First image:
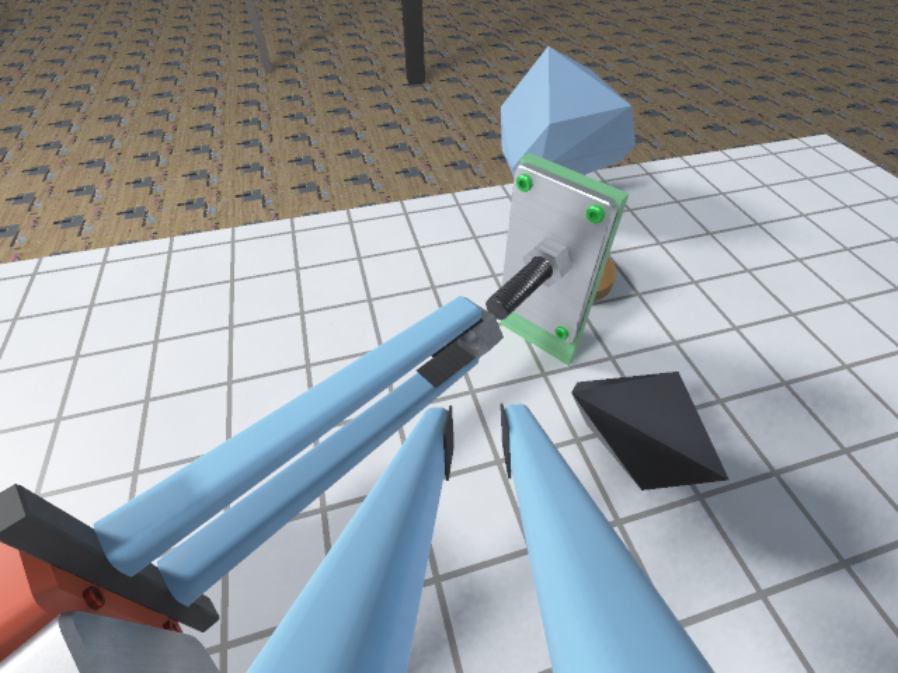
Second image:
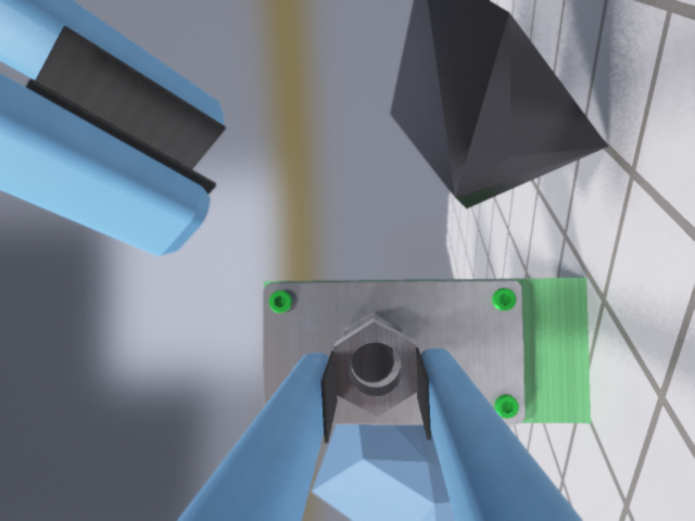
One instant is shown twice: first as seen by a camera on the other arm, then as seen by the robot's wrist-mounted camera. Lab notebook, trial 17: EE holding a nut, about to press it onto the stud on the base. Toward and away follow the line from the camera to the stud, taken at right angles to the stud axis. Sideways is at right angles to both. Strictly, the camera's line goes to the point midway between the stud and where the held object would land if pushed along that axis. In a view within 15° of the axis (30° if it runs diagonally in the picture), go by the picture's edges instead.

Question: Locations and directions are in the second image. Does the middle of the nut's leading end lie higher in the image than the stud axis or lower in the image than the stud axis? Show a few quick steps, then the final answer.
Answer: Leading end at [375, 362], stud at [372, 361]
Gap along the axis ≈ 7.8 mm
Pushed straight on, it lands at [375, 357]
Its miss has a component of 3.8 px up in the image
Scale that way ≈ 4.52 px/mm
Offset = 3.8 / 4.52 = 0.8 mm
Final answer: Higher
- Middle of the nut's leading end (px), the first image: [484, 324]
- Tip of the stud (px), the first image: [495, 309]
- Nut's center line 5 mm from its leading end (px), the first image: [475, 332]
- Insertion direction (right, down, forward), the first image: [0.65, -0.58, 0.50]
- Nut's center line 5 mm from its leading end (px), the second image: [375, 366]
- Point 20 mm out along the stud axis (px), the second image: [371, 375]
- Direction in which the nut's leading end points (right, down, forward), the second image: [0.05, 0.01, 1.00]
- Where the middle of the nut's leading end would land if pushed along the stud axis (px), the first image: [497, 312]
